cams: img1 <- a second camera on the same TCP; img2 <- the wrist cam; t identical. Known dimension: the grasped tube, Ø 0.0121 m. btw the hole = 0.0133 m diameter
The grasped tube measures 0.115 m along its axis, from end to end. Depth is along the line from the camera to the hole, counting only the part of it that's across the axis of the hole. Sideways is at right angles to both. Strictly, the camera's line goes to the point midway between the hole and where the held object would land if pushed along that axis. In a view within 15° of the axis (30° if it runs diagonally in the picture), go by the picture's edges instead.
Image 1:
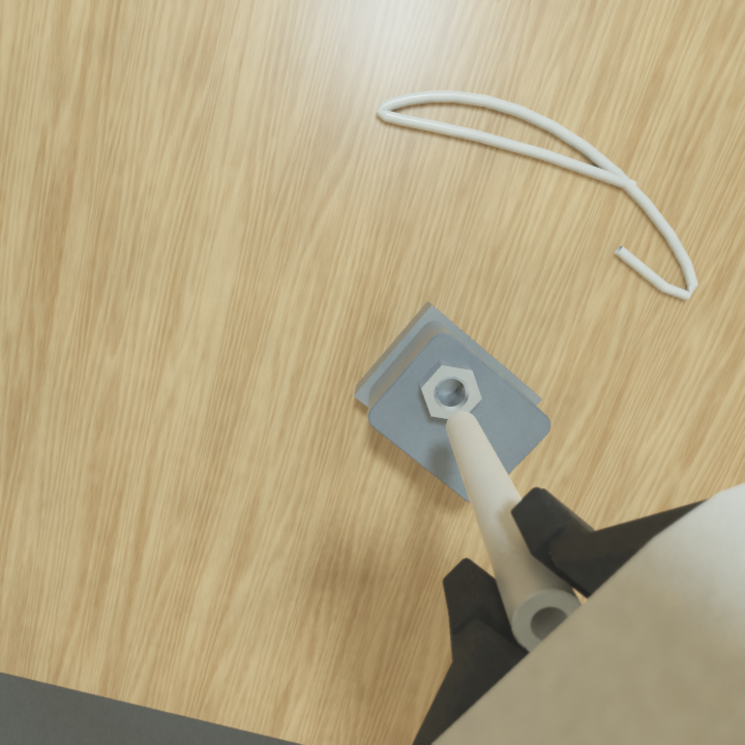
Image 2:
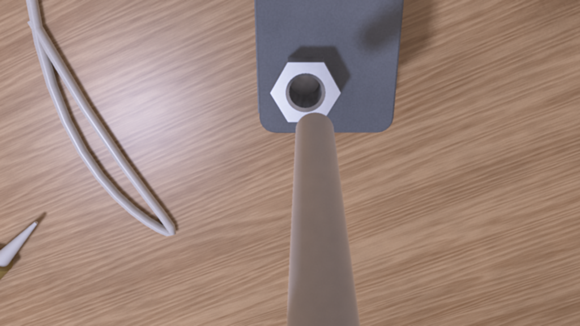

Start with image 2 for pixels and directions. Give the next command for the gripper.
Tilt the grasped tube's rear end 4 degrees to the near side, pivoting on its leading end. Move the grasped tube 2.0 mm left and 0.9 mm to the near side. Then slide it straight in.
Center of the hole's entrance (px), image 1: (451, 393)
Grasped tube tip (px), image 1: (462, 426)
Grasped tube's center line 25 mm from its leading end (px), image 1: (471, 447)
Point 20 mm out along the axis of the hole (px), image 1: (458, 406)
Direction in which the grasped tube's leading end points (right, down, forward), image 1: [0.04, -0.18, 0.98]
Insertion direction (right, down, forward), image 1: [0.00, -0.23, 0.97]
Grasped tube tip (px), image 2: (314, 130)
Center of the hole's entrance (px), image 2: (305, 93)
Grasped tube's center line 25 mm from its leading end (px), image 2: (316, 166)
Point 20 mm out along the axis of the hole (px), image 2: (306, 107)
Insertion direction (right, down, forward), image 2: [0.00, -0.40, 0.91]
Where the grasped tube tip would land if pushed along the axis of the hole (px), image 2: (310, 94)
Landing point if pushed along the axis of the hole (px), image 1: (447, 395)
